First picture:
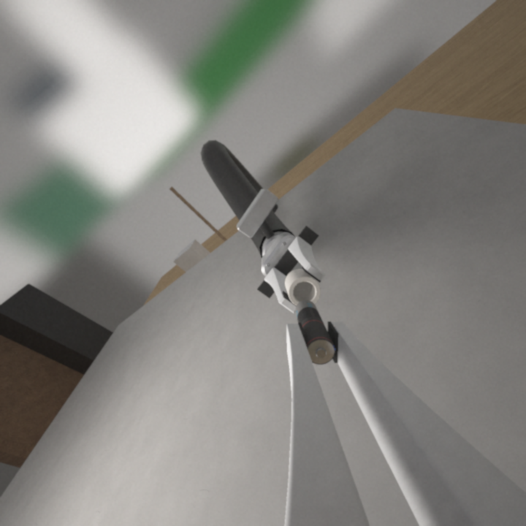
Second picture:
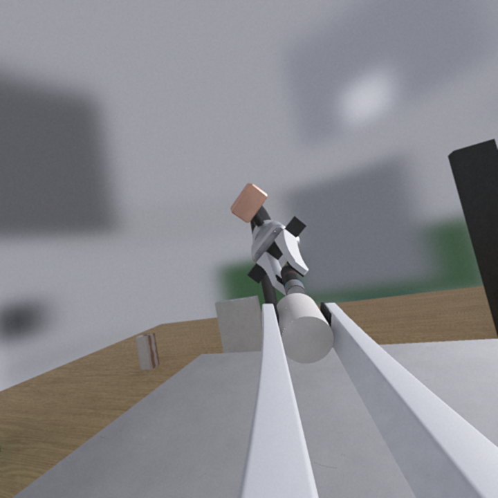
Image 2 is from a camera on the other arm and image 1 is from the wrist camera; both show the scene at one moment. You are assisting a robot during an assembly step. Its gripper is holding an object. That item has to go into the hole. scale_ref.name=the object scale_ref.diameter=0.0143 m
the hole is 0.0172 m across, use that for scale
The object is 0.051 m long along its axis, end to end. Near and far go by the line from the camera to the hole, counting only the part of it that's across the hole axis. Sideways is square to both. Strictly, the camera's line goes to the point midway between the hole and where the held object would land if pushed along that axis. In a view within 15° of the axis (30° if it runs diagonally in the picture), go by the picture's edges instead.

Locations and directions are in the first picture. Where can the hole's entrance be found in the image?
[304, 292]
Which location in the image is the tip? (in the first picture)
[305, 309]
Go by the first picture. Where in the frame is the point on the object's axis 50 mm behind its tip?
[320, 352]
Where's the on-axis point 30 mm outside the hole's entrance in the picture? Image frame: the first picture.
[312, 306]
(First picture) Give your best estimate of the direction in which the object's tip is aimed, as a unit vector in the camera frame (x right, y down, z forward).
[0.03, -0.22, 0.98]
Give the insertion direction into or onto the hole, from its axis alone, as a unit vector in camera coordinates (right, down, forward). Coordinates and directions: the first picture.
[-0.01, -0.19, 0.98]
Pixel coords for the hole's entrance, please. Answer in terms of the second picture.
[295, 312]
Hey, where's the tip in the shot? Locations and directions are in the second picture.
[296, 294]
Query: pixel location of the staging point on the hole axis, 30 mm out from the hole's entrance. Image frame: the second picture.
[287, 293]
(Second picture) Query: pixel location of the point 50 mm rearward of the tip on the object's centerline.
[288, 272]
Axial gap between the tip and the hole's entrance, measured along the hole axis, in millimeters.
26.0 mm
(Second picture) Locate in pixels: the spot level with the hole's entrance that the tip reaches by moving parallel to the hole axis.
[304, 311]
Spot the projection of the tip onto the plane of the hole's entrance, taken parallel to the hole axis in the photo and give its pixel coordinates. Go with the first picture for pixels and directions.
[299, 297]
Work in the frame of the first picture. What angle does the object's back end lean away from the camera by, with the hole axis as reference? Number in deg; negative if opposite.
1
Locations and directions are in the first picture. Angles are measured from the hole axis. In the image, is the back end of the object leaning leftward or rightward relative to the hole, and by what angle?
Leftward, 3°
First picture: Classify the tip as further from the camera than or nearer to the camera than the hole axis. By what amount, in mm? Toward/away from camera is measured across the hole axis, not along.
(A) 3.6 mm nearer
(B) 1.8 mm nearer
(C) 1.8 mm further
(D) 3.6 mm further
C
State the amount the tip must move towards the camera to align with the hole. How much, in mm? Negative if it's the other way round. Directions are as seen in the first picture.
1.8
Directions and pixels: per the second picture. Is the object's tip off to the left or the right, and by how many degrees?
The left, 3°
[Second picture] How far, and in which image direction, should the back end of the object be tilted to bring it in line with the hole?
3° to the left
